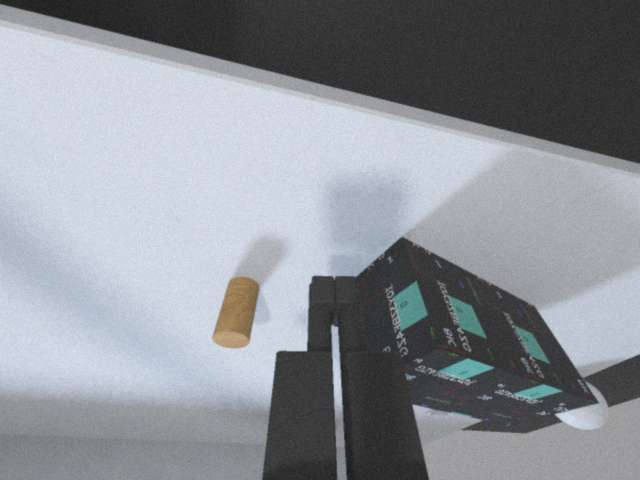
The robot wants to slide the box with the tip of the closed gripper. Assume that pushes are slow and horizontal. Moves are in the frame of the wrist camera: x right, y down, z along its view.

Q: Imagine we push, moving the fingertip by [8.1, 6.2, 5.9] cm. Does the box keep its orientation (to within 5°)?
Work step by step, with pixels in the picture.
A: The push goes from [332, 289] to [442, 360].
In the picture, it goes mostly right.
The center of mass is at [460, 340]. Projected to the push's height, it's at [474, 377].
The push's line passes through the center of mass.
Pushing right, through the center of mass, slides it with almost no turn.
Answer: Yes

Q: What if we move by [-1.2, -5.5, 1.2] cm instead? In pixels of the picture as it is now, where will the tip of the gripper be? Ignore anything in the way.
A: [309, 183]

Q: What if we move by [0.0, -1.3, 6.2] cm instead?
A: [328, 255]

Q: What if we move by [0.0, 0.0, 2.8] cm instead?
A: [330, 280]

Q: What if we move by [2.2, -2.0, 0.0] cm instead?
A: [377, 250]

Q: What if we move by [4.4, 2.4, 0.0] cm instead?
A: [421, 337]

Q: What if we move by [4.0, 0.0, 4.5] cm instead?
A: [390, 277]

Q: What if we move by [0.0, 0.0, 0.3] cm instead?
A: [332, 288]

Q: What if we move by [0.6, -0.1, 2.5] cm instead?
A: [341, 279]
